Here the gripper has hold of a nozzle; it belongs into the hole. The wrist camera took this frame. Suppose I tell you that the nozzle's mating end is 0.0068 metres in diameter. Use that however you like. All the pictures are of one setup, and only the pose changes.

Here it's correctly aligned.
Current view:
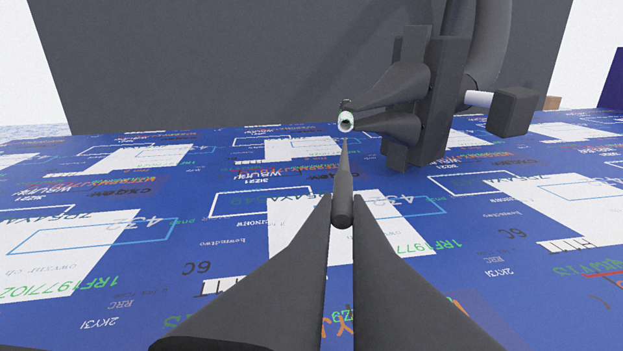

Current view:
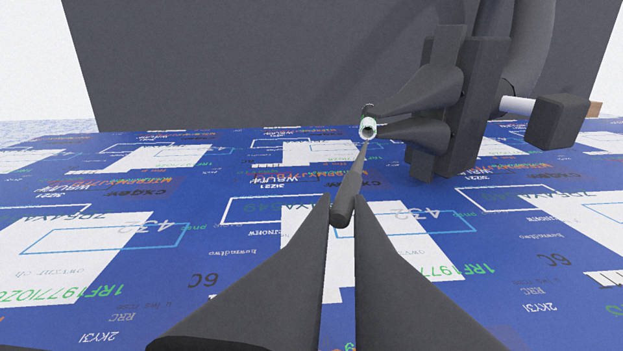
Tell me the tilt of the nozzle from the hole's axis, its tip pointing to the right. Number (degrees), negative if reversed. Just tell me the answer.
6

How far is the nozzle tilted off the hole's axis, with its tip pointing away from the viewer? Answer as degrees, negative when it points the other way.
0

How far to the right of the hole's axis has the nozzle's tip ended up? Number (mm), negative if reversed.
0.1
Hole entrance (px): (367, 132)

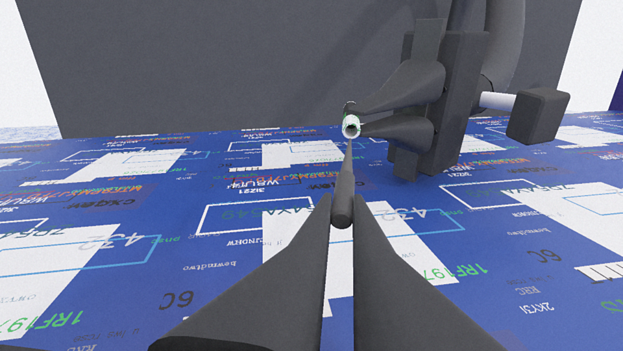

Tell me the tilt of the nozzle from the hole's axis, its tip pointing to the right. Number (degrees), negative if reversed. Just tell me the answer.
2

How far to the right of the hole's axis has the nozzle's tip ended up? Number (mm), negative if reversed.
-0.7
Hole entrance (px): (351, 130)

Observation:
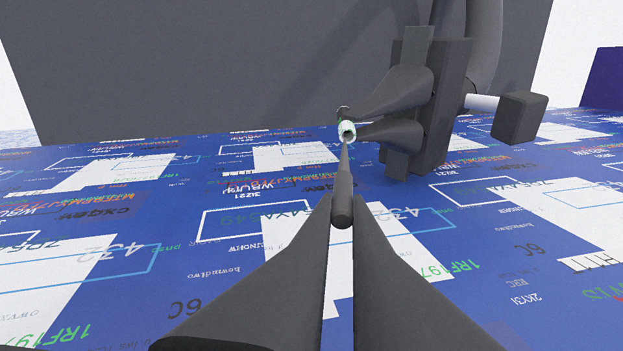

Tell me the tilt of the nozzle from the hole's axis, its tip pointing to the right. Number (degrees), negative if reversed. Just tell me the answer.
3

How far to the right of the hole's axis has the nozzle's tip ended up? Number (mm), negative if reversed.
-1.9
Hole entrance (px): (347, 136)

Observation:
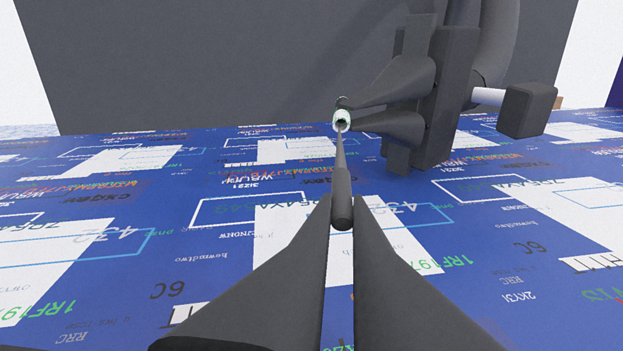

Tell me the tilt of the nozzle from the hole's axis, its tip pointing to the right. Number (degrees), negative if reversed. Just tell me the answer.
-3

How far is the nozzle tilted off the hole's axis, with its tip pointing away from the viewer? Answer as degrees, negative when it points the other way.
-4

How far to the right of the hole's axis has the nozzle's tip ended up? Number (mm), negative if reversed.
-0.9
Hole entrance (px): (340, 124)

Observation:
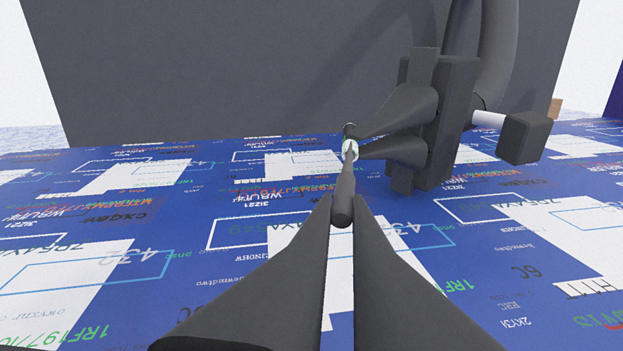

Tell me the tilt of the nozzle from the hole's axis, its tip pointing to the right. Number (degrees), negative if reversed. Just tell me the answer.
3

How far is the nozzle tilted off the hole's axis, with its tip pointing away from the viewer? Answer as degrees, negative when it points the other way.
2

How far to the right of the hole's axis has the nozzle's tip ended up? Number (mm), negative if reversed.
0.8
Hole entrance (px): (350, 155)

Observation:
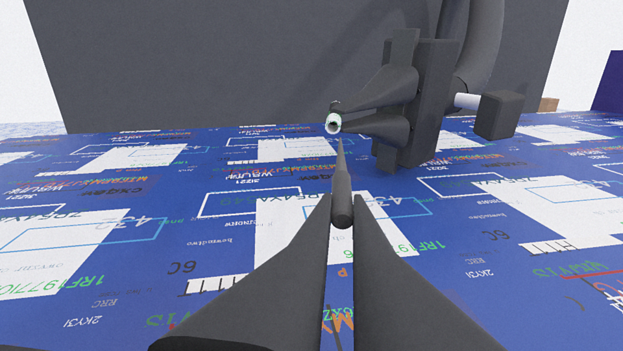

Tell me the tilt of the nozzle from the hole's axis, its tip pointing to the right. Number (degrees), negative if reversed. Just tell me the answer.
-2

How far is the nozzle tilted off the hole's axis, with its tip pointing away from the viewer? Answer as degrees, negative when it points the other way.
0

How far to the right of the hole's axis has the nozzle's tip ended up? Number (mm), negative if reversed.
6.0
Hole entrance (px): (332, 127)

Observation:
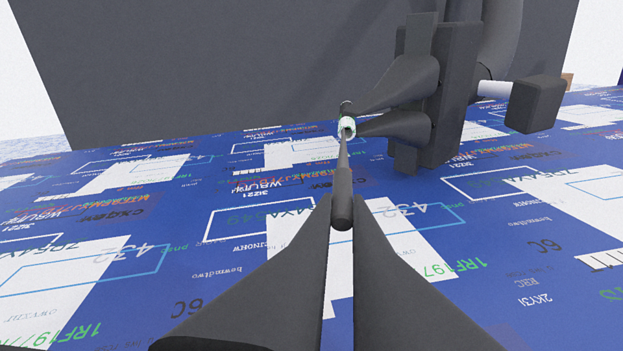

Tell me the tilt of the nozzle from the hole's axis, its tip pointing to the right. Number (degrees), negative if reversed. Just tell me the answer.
0

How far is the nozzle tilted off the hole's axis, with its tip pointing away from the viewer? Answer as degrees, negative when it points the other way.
-3

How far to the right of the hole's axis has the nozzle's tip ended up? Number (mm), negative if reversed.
-2.0
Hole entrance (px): (346, 133)
